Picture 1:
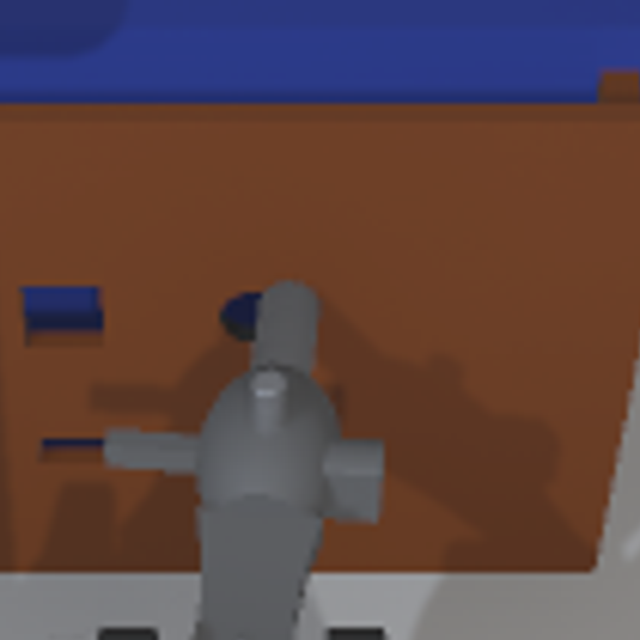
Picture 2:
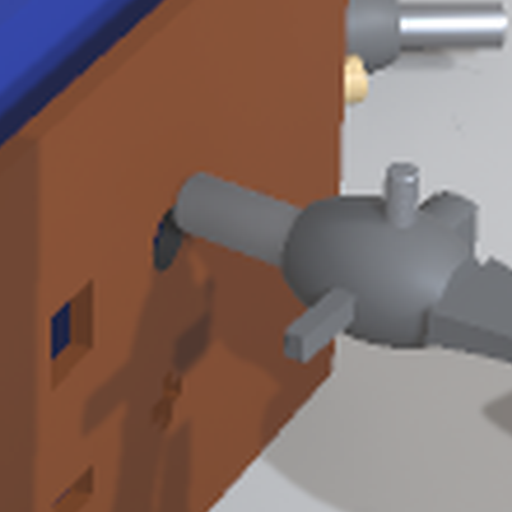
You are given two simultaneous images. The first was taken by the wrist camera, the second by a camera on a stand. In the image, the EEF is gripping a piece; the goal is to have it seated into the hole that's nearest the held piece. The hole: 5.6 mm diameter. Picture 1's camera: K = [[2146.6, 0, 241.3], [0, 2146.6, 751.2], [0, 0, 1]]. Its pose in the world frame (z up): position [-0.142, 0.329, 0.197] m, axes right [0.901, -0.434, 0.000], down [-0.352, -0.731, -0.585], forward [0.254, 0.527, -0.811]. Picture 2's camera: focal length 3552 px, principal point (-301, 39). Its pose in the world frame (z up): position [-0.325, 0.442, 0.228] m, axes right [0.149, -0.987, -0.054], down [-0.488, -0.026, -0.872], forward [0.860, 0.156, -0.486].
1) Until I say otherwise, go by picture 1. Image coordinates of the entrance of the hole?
(253, 317)

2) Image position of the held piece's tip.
(290, 303)

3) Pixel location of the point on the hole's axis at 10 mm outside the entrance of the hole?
(254, 404)

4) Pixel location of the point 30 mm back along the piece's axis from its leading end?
(252, 583)

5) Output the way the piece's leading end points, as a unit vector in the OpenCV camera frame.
[0.11, -0.81, 0.58]

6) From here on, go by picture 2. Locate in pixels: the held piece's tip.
(191, 200)

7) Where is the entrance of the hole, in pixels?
(168, 237)

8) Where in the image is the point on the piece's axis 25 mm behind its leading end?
(467, 303)

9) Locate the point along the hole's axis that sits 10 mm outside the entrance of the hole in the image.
(282, 271)

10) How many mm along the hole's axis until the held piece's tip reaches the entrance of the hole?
0.4 mm

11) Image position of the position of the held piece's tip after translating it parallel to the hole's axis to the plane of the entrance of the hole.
(186, 199)

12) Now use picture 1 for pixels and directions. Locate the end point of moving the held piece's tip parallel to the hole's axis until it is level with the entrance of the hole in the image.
(290, 299)

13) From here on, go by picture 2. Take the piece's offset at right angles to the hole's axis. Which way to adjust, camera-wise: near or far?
Near.

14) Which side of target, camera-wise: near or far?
Far.

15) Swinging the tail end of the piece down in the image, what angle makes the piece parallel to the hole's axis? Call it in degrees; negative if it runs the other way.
-4

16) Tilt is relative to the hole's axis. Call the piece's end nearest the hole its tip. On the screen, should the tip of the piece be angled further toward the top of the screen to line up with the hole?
No

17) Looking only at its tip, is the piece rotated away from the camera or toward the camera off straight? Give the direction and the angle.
Away from the camera, 5°

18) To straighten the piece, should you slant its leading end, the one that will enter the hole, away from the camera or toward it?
toward

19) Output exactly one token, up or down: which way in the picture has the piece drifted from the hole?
up
